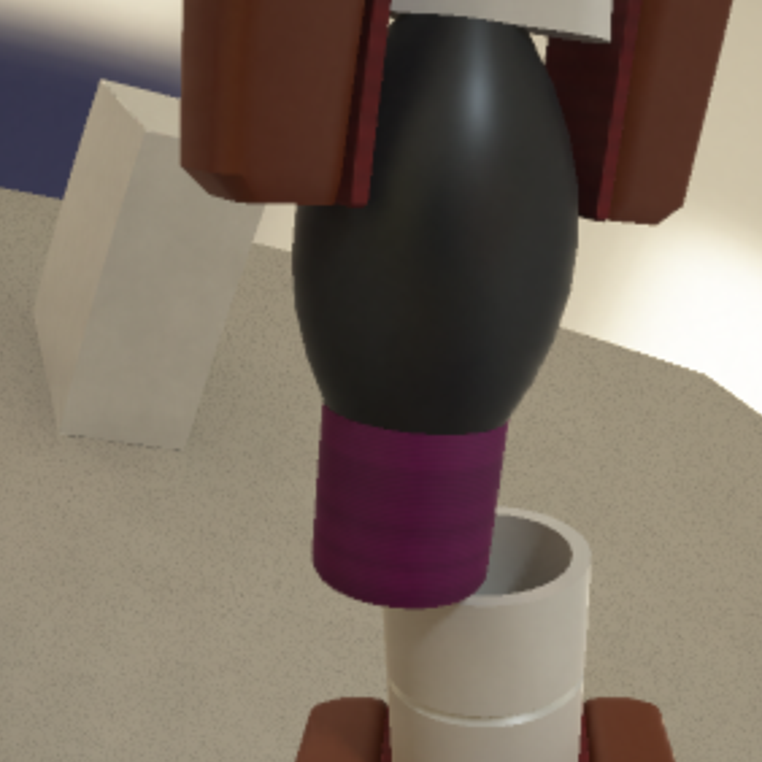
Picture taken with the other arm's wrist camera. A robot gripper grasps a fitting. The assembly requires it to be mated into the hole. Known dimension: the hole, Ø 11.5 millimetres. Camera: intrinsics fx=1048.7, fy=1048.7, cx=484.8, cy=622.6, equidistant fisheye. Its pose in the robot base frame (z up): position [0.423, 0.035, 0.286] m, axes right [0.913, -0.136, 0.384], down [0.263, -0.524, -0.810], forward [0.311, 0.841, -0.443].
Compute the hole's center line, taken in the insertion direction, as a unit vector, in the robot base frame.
[0.39, 0.00, -0.92]
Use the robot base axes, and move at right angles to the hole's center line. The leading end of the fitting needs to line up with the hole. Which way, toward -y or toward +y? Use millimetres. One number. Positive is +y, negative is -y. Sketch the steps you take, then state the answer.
Move to the right ≈ 5.5 mm, along [0.92, -0.09, 0.39]
Move away from the viewer ≈ 5.9 mm, along [0.08, 1.00, 0.04]
y: 5.5 × -0.09 + 5.9 × 1.0 = 5.4 mm
=> 5.4
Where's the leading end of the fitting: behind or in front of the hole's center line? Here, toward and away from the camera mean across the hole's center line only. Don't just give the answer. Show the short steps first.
Tip at (398, 570), hole at (485, 551)
Gap along the axis ≈ 2.1 mm
Pushed straight in, it lands at (400, 599)
Its miss has a component of 45.5 px toward the viewer
Scale that way ≈ 7.68 px/mm
Offset = 45.5 / 7.68 = 5.9 mm
=> In front
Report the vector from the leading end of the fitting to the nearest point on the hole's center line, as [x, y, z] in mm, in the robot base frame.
[5.5, 5.4, 2.3]
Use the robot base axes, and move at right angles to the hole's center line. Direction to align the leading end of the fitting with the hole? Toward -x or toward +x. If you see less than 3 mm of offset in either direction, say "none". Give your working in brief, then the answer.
Move to the right ≈ 5.5 mm, along [0.92, -0.09, 0.39]
Move away from the viewer ≈ 5.9 mm, along [0.08, 1.00, 0.04]
x: 5.5 × 0.92 + 5.9 × 0.08 = 5.5 mm
=> +x
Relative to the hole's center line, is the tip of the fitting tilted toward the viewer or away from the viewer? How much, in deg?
4° toward
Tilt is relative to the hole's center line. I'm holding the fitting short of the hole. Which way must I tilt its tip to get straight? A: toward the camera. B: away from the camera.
B
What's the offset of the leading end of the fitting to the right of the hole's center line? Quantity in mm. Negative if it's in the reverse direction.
-5.5
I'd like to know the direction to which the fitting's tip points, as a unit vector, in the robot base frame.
[0.26, -0.05, -0.96]
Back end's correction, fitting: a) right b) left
b
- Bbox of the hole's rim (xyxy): [398, 514, 572, 595]
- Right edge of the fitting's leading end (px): (481, 577)
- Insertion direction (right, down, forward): [0.00, 0.85, 0.53]
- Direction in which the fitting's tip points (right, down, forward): [-0.13, 0.88, 0.46]
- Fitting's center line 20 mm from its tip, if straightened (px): (386, 238)
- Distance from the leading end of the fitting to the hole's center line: 8.1 mm
